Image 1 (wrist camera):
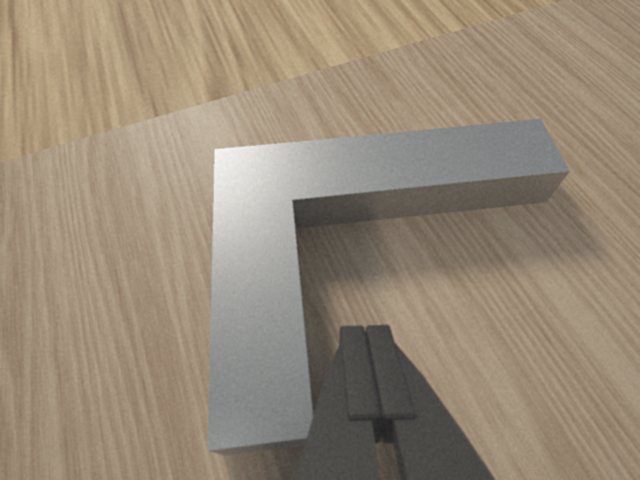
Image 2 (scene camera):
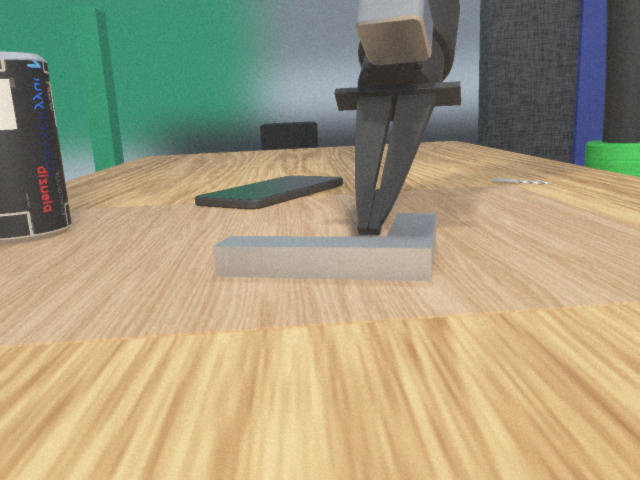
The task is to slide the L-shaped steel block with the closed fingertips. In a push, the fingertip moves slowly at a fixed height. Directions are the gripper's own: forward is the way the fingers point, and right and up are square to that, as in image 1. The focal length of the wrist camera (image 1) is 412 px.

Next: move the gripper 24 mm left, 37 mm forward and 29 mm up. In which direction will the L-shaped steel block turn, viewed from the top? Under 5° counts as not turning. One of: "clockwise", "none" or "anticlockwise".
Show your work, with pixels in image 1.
The push goes from (364, 336) to (277, 188).
In image 1, it goes mostly up.
The center of mass is at (344, 222).
The push's line passes left of the center of mass.
Pushing up, left of the center of mass, turns it clockwise.
Answer: clockwise

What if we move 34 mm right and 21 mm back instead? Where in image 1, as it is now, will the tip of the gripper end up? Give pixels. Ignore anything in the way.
(543, 392)
